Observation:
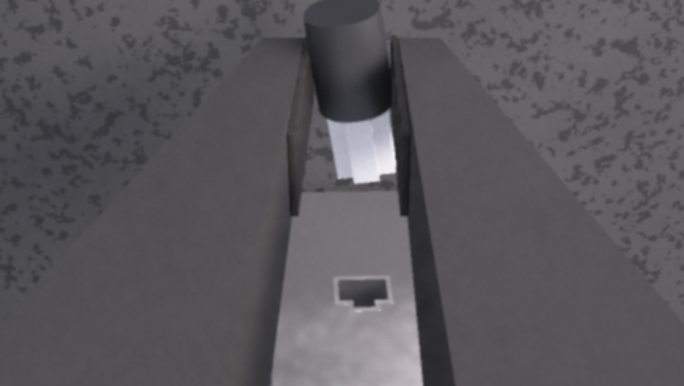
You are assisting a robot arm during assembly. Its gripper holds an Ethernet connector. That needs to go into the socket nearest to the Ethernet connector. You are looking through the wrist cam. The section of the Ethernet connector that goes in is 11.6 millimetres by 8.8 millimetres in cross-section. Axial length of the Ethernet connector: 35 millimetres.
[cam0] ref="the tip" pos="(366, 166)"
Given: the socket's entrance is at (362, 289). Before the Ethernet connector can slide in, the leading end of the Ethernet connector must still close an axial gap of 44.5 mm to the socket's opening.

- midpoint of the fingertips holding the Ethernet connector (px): (351, 68)
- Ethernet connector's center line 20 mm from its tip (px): (353, 82)
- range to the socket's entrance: 19.8 cm
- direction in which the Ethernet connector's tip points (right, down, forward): [0.14, 0.87, 0.47]
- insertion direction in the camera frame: [-0.04, 0.86, 0.51]
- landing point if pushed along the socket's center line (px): (358, 320)
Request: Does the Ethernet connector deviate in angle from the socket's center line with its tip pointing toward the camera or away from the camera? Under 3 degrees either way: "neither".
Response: neither
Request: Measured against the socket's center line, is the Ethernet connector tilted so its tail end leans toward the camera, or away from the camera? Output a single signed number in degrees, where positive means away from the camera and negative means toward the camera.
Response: 1
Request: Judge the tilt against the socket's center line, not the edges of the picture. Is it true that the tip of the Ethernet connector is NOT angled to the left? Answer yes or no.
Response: yes
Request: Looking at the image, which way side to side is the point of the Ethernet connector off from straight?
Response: Right
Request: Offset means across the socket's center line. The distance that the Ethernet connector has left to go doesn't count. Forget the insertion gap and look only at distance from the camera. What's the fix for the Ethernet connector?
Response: Move it away from the camera.
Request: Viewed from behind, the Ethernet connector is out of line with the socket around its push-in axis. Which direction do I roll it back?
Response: Counterclockwise
